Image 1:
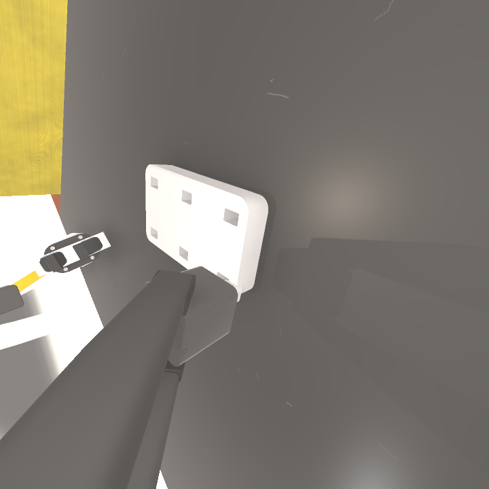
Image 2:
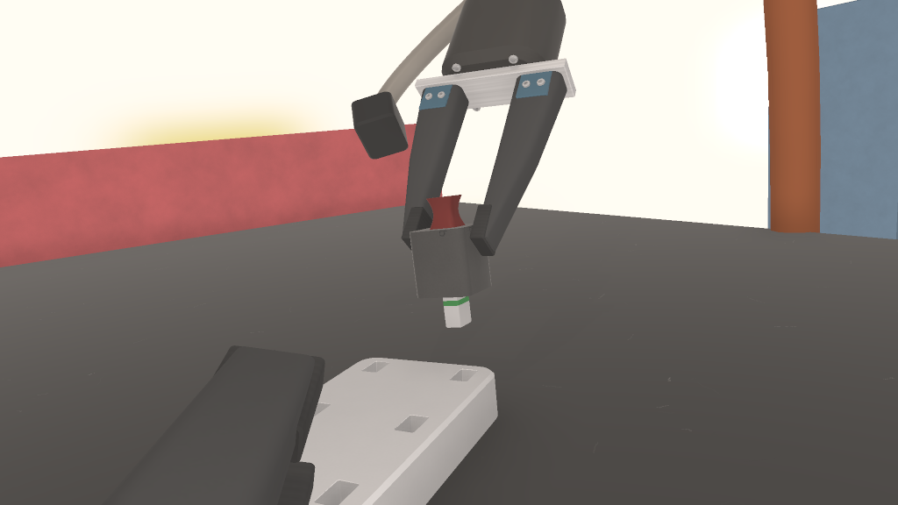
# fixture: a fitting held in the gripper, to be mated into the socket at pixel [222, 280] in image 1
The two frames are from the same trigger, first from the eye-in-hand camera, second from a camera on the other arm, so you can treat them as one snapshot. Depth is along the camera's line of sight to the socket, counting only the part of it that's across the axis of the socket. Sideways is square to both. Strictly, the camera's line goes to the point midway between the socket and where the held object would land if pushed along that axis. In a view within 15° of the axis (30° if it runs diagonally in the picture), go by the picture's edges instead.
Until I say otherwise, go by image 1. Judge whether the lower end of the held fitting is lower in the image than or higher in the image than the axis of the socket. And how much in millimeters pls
lower, 8.2 mm
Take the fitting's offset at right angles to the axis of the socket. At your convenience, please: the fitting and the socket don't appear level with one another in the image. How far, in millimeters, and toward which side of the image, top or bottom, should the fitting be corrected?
Toward the top, 8.2 mm
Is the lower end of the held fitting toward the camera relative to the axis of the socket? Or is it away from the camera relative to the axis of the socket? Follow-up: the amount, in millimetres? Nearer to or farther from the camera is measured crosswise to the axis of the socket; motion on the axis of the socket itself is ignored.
toward, 26.2 mm
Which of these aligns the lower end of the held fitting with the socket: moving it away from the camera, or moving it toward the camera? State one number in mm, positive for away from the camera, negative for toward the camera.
+26.2
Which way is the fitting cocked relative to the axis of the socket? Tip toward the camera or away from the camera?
away
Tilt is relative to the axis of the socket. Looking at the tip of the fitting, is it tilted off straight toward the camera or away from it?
Away
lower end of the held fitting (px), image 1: (233, 289)
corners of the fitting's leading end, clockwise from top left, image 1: (226, 279), (242, 289), (239, 300), (224, 290)
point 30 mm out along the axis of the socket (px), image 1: (186, 294)
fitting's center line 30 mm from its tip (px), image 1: (193, 308)
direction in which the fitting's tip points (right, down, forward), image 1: [0.62, -0.17, 0.77]
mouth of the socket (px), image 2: (463, 375)
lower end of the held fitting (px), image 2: (459, 324)
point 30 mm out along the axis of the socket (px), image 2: (457, 311)
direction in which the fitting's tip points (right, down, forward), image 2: [0.12, 0.99, 0.09]
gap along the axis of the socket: 15.3 mm
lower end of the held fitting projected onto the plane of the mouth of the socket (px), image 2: (461, 354)
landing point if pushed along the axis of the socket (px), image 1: (250, 281)
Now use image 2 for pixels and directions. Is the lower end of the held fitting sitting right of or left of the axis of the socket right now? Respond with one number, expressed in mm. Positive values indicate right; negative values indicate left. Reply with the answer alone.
0.0
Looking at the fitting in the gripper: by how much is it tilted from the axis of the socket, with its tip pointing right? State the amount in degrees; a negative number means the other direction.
+1.4
